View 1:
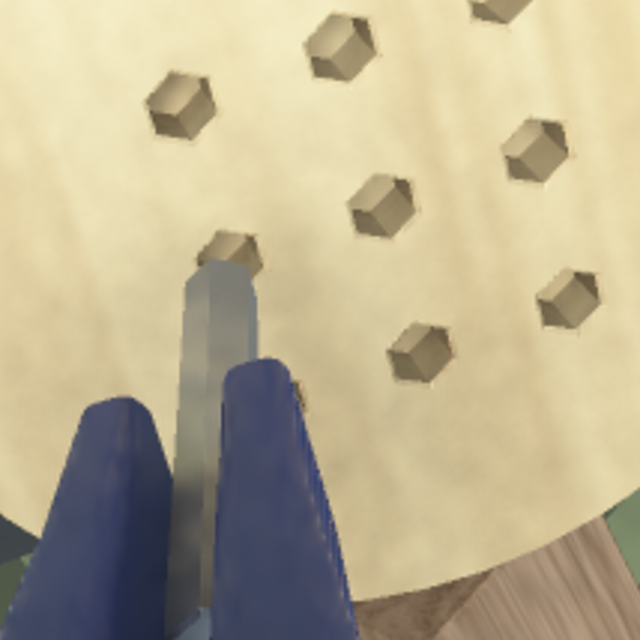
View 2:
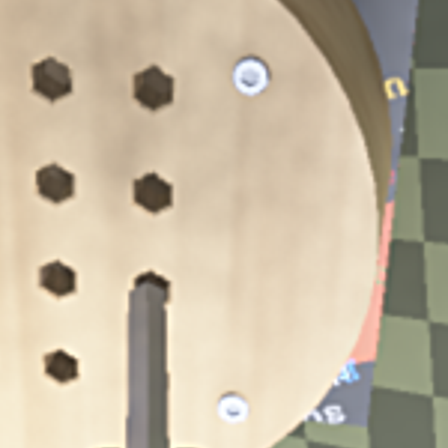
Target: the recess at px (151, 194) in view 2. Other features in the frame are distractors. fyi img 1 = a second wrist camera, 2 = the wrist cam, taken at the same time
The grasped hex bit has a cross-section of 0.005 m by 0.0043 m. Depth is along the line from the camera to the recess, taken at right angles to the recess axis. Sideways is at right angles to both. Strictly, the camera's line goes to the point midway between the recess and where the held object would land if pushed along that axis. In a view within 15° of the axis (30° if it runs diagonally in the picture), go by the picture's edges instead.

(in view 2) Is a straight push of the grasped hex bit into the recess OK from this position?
Not yet. Tilt the grasped hex bit's back end 13 degrees left, pivoting on its tip. Shift the grasped hex bit 4.7 mm left and 4.5 mm towards the camera. Then slide it straight in.
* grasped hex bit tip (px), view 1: (221,289)
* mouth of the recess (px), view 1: (230,264)
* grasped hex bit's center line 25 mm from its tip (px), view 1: (218,449)
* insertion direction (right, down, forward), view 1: [-0.15, -0.47, 0.87]
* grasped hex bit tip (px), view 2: (147,299)
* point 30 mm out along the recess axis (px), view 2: (92,310)
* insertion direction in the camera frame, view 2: [0.17, -0.56, 0.81]
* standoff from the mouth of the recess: 15.3 mm
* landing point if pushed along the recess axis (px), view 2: (172,241)
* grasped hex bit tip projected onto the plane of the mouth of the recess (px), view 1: (174,206)
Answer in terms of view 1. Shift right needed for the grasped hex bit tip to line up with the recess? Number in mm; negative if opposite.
1.4
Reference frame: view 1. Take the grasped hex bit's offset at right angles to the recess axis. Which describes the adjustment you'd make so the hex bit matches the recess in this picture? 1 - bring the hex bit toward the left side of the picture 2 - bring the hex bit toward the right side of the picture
2
